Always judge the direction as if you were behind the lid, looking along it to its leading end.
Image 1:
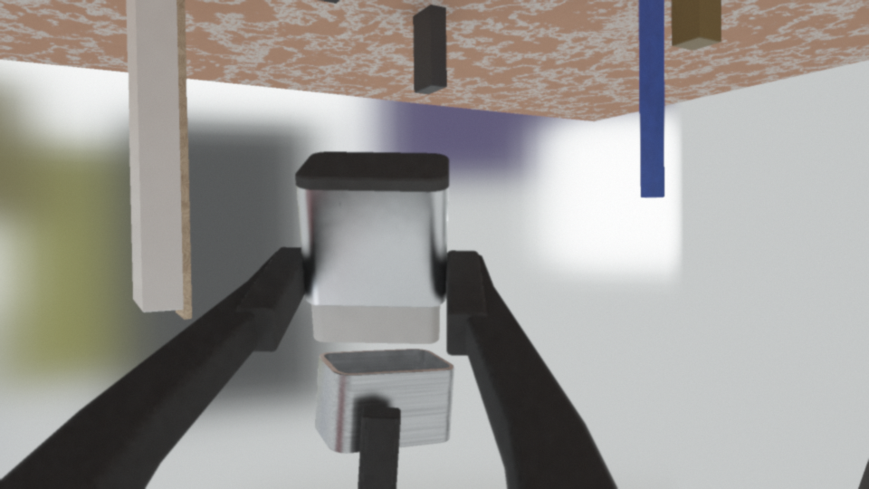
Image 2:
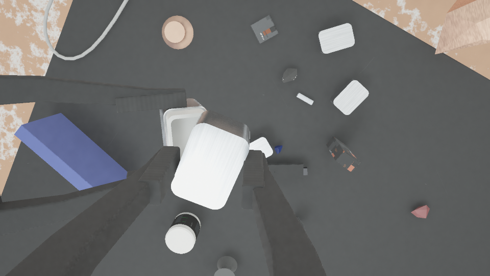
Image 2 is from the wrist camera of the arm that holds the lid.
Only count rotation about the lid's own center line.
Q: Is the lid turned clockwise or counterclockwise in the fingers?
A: clockwise
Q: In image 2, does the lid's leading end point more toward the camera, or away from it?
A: away
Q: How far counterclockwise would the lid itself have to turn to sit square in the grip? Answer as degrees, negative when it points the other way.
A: 20.5
